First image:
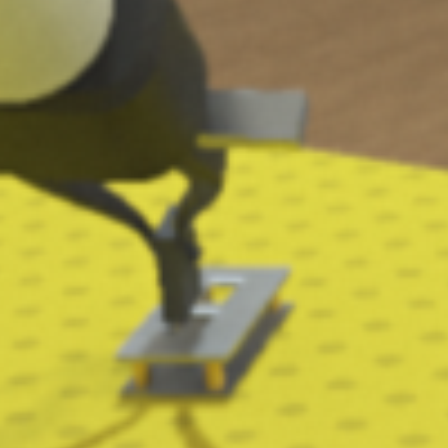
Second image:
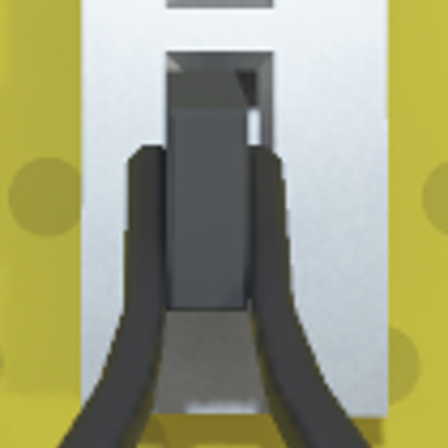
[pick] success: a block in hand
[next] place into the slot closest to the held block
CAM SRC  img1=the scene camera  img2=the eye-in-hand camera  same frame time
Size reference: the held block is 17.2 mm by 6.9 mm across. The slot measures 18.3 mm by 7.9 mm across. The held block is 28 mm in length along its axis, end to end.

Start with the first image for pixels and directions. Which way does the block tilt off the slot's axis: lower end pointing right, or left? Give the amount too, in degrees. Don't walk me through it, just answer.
Right, 1 deg
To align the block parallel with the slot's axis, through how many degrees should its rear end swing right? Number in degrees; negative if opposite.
+1
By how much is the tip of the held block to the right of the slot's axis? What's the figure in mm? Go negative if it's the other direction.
-1.8
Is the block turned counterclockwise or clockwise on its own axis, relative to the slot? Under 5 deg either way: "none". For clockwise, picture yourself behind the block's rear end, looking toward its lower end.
none
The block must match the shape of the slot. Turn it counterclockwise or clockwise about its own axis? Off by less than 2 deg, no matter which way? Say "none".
none
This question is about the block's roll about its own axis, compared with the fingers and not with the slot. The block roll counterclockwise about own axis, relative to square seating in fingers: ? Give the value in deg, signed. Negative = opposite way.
0
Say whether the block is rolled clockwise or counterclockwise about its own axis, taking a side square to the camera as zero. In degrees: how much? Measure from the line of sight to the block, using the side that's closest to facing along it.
Can't tell exactly from this view: somewhere between 29 deg clockwise and 5 deg counterclockwise. I'd look again from closer, or from another side.
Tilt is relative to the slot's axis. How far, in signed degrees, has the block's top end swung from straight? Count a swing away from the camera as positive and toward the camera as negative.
-14°
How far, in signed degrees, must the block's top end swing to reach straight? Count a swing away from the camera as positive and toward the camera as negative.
+14°
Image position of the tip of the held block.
[183, 307]
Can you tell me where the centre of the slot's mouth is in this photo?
[191, 321]
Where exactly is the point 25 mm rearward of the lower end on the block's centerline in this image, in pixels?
[173, 230]
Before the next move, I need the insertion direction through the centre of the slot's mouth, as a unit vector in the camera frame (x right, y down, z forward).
[0.08, 0.92, 0.39]
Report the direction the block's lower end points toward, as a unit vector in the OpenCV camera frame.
[0.08, 0.79, 0.60]
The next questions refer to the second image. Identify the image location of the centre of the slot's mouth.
[219, 157]
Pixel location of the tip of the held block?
[198, 154]
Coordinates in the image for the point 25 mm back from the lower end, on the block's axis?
[207, 205]
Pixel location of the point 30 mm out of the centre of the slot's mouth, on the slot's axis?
[211, 135]
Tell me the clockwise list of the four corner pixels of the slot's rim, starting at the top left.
[180, 68], [258, 68], [257, 247], [179, 246]
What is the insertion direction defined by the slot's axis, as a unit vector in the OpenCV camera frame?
[0.06, 0.08, 0.99]
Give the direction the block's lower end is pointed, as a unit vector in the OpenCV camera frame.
[0.00, -0.16, 0.99]
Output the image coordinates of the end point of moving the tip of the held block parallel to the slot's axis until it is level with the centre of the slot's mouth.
[200, 156]
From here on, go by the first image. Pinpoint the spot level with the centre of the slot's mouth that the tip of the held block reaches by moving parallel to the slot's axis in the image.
[184, 321]
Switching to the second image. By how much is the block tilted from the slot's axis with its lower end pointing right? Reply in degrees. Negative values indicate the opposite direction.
-4
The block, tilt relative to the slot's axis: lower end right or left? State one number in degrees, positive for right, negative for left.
-4
